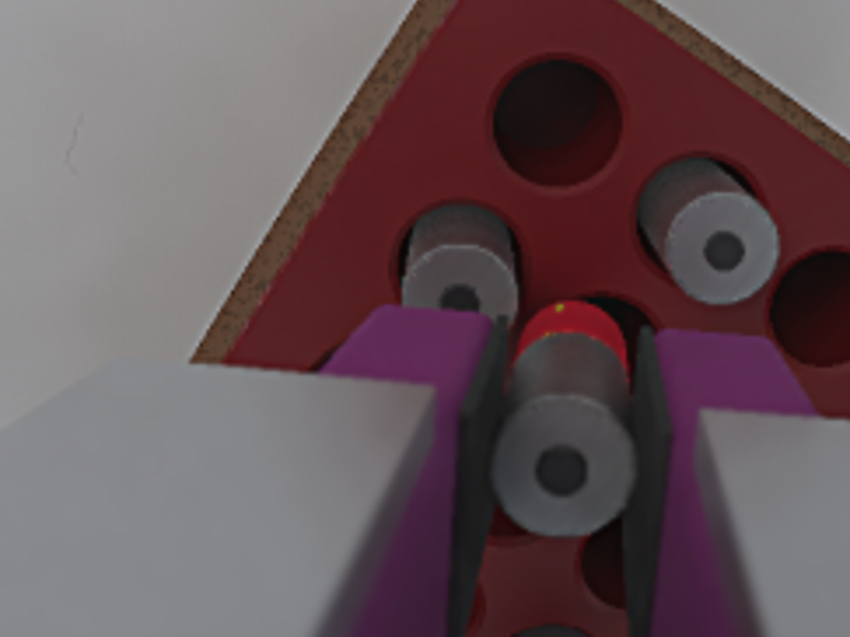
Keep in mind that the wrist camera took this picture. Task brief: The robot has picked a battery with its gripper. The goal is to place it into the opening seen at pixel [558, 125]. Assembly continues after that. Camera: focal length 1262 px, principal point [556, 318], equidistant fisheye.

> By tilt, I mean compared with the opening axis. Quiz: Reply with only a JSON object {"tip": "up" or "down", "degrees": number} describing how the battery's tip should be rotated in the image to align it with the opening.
{"tip": "up", "degrees": 6}
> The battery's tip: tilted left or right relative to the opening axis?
right
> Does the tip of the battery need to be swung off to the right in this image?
No.
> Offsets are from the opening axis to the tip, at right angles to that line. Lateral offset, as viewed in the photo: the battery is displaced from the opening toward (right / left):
Right
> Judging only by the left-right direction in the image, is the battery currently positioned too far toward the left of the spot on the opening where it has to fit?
No
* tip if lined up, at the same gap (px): [561, 131]
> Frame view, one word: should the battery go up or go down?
up
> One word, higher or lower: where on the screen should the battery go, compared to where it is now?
higher
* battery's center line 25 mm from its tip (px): [567, 401]
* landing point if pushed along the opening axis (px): [568, 341]
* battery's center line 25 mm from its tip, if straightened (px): [589, 423]
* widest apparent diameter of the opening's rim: 131 px
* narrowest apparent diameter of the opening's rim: 128 px
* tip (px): [572, 353]
